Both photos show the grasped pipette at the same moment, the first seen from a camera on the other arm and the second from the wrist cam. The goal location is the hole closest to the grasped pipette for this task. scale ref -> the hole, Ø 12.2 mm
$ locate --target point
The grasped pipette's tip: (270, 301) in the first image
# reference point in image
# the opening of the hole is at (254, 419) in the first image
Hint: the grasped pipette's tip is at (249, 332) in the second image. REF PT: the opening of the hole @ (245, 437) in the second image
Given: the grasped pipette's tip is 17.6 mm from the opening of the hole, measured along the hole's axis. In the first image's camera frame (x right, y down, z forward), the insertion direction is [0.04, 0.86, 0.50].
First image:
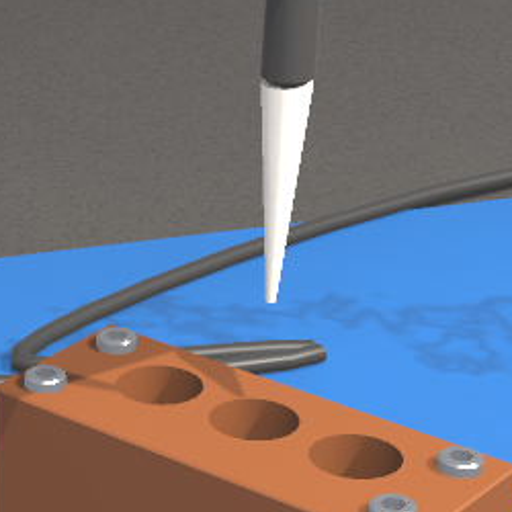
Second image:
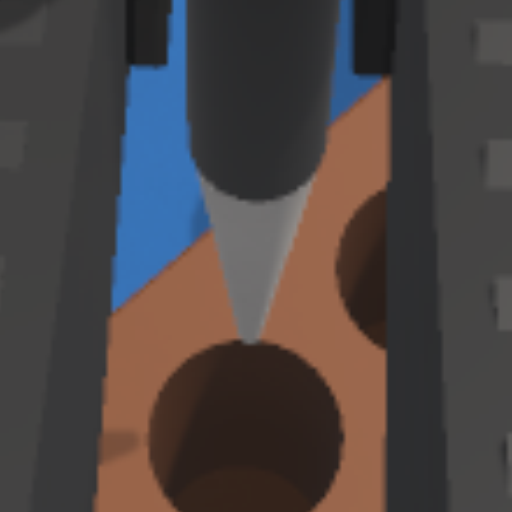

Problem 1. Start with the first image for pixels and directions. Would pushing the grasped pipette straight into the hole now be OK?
Yes. It's lined up and straight, so slide it straight in.
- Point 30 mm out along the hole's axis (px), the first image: (268, 213)
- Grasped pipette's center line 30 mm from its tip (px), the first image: (287, 81)
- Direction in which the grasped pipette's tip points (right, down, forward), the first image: [0.03, 0.86, 0.50]
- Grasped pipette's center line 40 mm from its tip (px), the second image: (260, 60)
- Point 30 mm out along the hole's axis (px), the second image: (252, 281)
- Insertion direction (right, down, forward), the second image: [-0.04, 0.55, 0.83]
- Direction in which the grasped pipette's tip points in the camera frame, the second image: [-0.03, 0.56, 0.83]
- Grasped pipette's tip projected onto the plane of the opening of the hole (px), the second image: (246, 419)
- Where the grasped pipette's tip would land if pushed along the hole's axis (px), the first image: (262, 418)

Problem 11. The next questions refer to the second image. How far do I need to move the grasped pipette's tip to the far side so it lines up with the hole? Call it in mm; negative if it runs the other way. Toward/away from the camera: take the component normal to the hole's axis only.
-1.1

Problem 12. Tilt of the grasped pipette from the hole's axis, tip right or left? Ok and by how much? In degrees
0 deg
